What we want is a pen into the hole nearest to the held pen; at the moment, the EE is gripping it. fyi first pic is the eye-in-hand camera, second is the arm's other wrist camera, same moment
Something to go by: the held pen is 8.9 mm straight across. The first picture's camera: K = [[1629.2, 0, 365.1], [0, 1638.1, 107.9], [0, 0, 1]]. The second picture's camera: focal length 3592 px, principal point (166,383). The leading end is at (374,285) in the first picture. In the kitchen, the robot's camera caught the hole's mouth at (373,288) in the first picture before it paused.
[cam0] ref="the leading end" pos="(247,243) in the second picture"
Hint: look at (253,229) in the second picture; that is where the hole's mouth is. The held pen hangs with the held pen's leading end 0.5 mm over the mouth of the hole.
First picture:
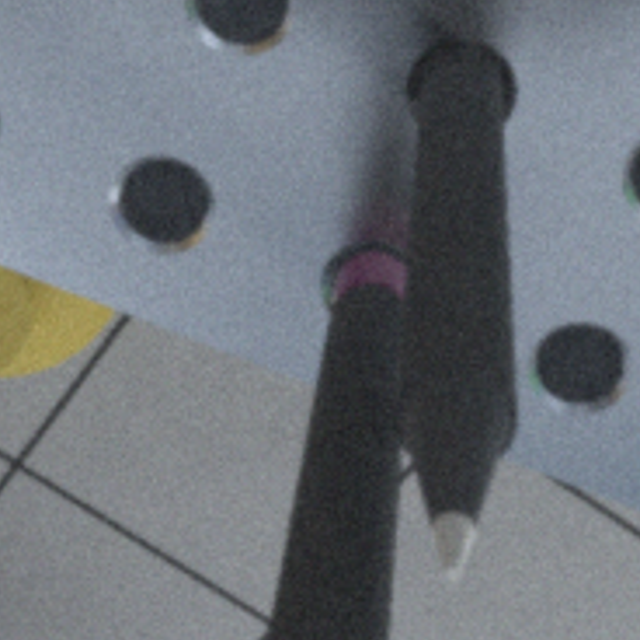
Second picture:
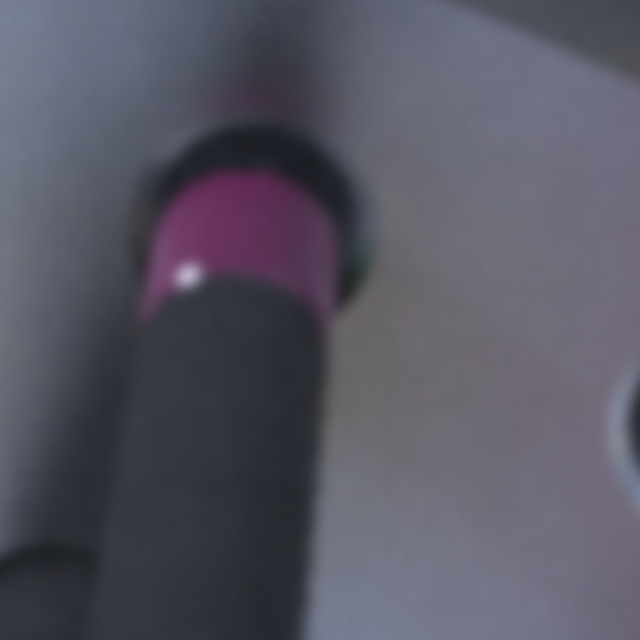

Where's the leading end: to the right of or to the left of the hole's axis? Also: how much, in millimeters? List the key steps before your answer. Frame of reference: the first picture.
Leading end at (374,285), hole at (373,288)
Gap along the axis ≈ 0.5 mm
Pushed straight in, it lands at (375,283)
Its miss has a component of 1.3 px to the right
Scale that way ≈ 8.67 px/mm
Offset = 1.3 / 8.67 = 0.1 mm
Final answer: right, 0.1 mm

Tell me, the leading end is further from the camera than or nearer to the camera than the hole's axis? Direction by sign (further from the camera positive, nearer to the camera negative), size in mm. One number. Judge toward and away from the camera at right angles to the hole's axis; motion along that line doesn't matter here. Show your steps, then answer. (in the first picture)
The first picture: leading end at (374,285), hole at (373,288)
The second picture: leading end at (247,243), hole at (253,229)
Let g be the gap along the axis, d the offset away from the first picture's camera, and s the offset to the right in the first picture
s ≈ 0.2 mm
In the first picture it looks -0.3 mm out along the axis: 0.45 g + 0.89 d = -0.3
In the second picture it looks 0.7 mm out along the axis: 0.39 g - 0.92 d - 0.03 s = 0.7
Solving: g = 0.5 mm, d = -0.6 mm
Final answer: -0.6

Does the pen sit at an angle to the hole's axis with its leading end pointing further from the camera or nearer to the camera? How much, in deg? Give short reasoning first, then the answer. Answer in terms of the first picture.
If it were straight, the pen would be seen about 27° from end-on
It's seen about 21° from end-on
Its tail end leans 27 - 21 = 6° nearer to the camera, so its leading end points further from the camera
Final answer: further, 6°
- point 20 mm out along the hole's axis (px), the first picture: (362,374)
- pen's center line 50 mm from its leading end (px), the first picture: (346,498)
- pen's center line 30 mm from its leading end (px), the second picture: (204,585)
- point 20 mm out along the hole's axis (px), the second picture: (230,406)
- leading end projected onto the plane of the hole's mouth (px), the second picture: (248,239)
